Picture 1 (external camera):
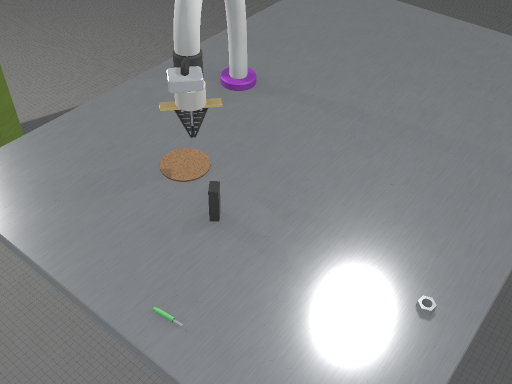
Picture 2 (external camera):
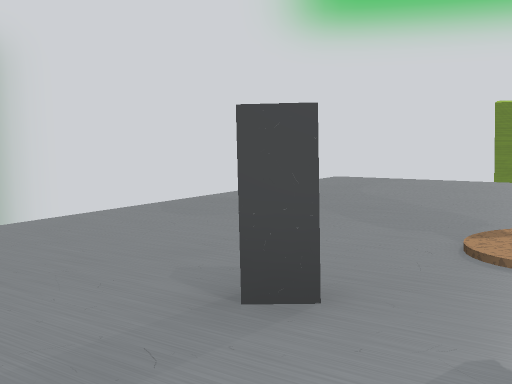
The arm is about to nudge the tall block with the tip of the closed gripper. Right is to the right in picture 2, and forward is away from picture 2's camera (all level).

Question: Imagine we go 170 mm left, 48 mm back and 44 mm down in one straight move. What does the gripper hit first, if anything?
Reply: The tall block
